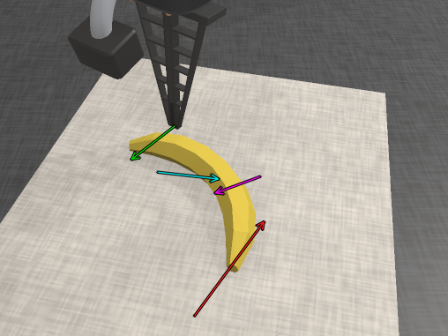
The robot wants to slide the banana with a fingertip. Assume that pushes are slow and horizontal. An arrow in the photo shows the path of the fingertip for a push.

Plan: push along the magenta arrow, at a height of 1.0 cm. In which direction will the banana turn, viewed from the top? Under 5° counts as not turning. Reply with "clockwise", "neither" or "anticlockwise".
clockwise
